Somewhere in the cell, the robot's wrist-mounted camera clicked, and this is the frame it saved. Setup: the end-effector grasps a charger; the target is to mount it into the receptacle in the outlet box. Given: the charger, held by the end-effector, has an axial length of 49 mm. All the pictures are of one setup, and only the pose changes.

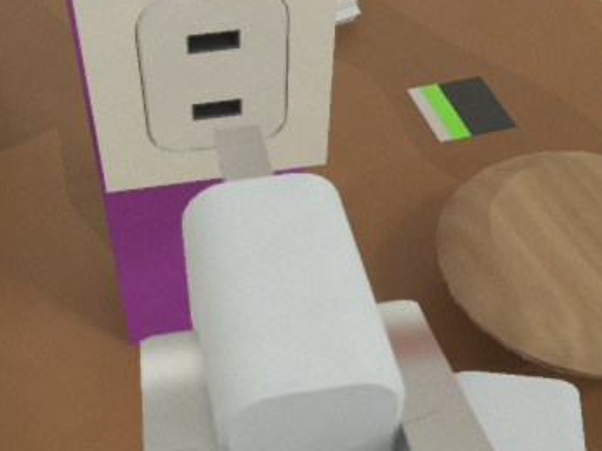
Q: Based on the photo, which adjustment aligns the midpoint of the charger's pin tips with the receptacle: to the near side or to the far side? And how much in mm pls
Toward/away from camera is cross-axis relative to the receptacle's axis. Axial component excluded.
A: 0.0 mm
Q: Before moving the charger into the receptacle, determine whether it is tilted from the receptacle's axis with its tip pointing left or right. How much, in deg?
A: 0°
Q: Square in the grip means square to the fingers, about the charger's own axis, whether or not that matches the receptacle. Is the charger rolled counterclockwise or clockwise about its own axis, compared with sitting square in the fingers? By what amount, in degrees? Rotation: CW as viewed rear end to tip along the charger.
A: 0°
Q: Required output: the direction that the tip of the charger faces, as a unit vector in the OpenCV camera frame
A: [-0.16, -0.75, 0.64]

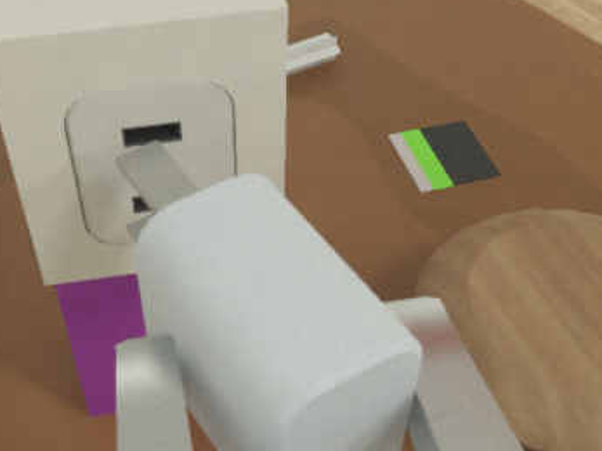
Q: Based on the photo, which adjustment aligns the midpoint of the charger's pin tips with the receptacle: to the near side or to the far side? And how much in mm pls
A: Far side, 1.3 mm
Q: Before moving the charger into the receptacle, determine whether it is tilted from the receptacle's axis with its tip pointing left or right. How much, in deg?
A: Left, 22°
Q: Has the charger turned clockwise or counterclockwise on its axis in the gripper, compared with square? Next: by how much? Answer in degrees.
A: 0°
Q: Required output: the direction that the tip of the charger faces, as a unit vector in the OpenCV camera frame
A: [-0.52, -0.65, 0.55]

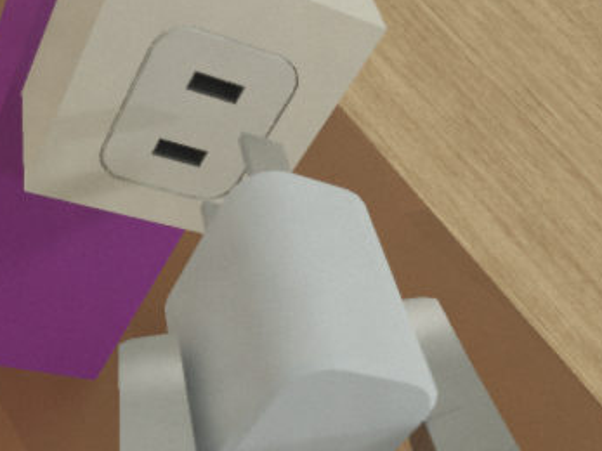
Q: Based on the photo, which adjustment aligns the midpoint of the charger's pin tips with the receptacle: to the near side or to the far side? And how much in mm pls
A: Near side, 2.6 mm
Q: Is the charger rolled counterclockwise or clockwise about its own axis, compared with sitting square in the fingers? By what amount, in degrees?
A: Clockwise, 28°
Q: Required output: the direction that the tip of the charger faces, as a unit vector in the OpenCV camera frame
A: [-0.16, -0.71, 0.68]

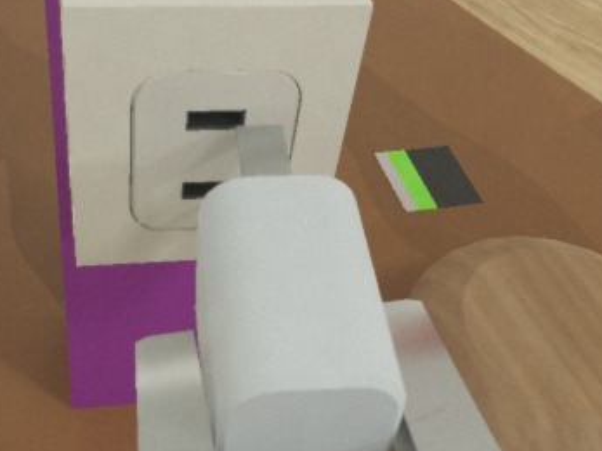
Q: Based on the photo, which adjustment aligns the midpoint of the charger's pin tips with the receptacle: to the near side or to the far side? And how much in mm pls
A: Near side, 2.2 mm
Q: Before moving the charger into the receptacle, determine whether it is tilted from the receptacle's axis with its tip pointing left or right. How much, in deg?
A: Right, 4°
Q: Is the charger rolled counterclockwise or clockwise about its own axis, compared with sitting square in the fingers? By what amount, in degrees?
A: Clockwise, 4°
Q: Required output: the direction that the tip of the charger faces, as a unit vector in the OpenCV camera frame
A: [-0.09, -0.76, 0.64]

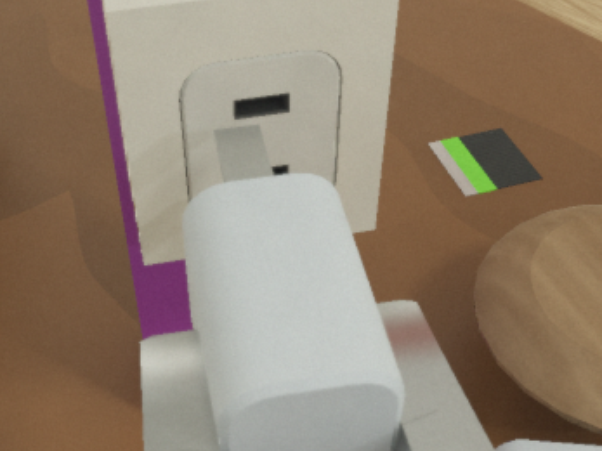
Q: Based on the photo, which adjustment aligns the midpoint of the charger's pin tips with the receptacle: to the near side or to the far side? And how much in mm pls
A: Far side, 1.7 mm
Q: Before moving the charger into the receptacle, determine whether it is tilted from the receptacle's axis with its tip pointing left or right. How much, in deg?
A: Right, 2°
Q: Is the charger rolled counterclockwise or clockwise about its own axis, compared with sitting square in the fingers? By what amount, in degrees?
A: 0°
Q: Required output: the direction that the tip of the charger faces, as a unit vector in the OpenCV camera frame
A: [-0.16, -0.75, 0.64]

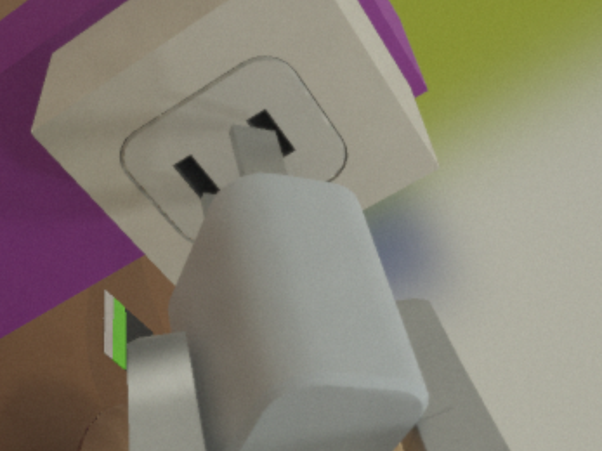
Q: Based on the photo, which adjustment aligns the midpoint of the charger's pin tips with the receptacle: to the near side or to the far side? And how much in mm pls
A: Far side, 0.2 mm
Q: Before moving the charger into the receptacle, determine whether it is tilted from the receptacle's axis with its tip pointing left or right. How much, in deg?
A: Left, 7°
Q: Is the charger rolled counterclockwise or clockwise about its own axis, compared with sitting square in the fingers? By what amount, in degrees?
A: Clockwise, 21°
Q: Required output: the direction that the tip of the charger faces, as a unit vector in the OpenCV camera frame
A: [-0.16, -0.75, 0.64]

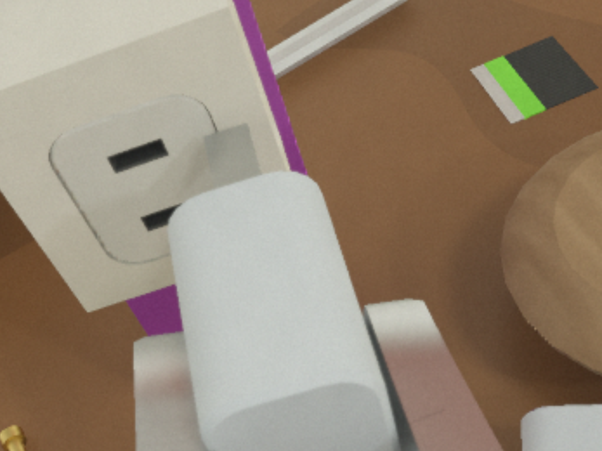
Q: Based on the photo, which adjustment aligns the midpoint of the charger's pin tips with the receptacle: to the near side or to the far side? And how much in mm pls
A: Far side, 2.2 mm
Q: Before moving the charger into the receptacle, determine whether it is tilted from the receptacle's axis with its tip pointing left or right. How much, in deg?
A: 0°
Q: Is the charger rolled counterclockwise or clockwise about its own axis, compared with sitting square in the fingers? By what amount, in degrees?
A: Counterclockwise, 13°
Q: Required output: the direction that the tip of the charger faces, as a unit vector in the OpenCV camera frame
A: [-0.16, -0.75, 0.64]

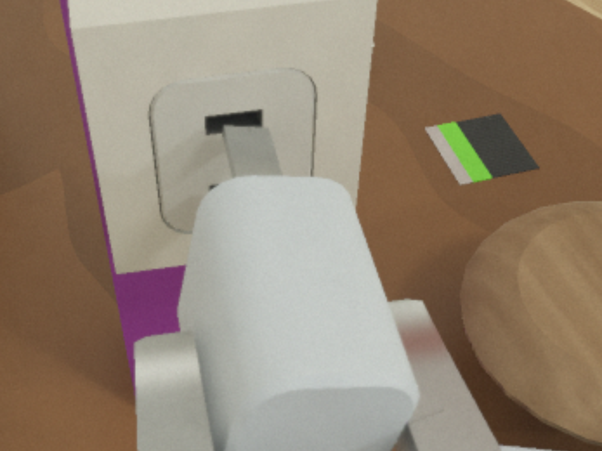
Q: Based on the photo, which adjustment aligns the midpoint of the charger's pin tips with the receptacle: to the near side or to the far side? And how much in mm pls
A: Far side, 0.3 mm
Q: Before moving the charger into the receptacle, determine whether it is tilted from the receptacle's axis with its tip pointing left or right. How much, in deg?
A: 0°
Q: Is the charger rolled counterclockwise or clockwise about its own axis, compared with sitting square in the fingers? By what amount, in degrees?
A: Clockwise, 12°
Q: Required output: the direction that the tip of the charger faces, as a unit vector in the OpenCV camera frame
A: [-0.16, -0.75, 0.64]
